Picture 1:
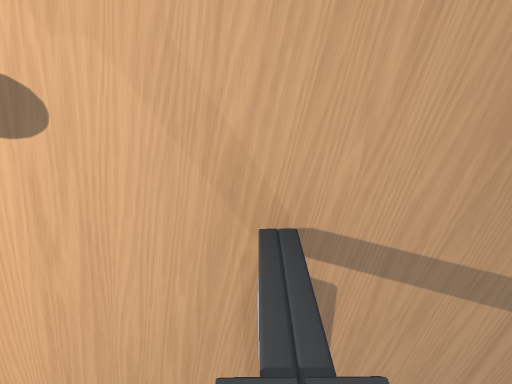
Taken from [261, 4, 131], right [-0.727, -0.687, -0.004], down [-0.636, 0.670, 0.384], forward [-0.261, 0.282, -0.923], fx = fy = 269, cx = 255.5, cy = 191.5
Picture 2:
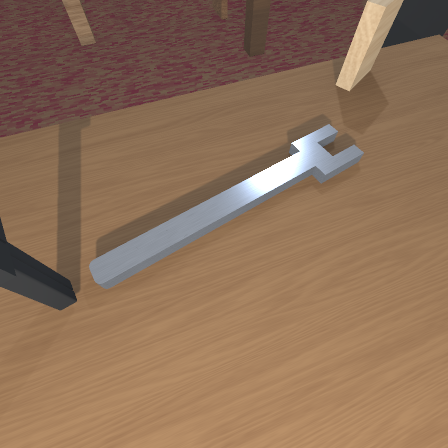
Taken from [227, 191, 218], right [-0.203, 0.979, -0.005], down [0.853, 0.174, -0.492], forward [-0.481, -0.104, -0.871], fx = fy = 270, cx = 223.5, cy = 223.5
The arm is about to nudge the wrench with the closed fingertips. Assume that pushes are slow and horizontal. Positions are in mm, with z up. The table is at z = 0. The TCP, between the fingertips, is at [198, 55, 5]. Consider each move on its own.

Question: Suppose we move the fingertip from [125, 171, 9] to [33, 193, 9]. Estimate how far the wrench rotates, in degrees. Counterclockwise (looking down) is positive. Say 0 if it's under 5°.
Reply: 0

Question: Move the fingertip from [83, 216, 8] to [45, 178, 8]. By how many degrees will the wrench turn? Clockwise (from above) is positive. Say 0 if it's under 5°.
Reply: -17

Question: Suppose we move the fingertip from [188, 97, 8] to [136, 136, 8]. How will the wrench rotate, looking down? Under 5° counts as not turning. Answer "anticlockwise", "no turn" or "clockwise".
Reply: no turn

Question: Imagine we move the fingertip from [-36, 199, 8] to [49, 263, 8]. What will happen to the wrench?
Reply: It slides, and turns clockwise by about 25° (seen from above).

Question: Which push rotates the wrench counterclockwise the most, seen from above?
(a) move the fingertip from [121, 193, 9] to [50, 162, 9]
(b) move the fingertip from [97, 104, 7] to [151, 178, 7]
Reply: (b)

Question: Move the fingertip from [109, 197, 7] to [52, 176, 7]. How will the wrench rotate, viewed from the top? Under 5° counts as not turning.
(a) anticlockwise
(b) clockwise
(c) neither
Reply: c
